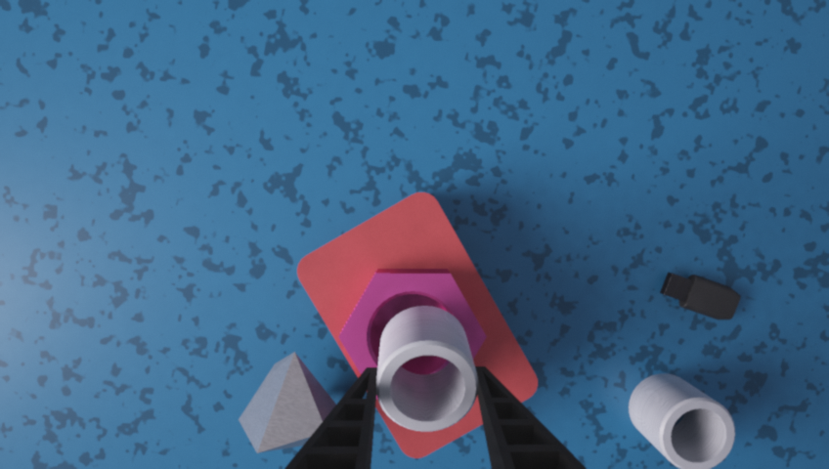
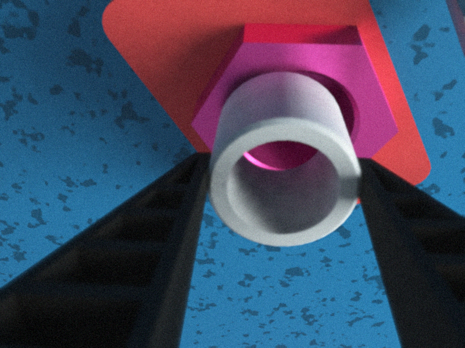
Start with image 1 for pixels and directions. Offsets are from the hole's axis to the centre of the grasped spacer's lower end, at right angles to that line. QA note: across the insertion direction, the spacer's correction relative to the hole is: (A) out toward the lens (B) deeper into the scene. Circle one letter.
A
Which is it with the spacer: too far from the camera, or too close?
Too far from the camera, 2.8 mm.
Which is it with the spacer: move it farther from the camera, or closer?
Move it closer to the camera, 2.8 mm.
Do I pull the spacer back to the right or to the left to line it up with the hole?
left
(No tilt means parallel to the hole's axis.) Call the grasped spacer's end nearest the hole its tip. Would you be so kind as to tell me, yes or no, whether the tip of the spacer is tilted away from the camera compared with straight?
No
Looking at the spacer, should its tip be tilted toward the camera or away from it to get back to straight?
away
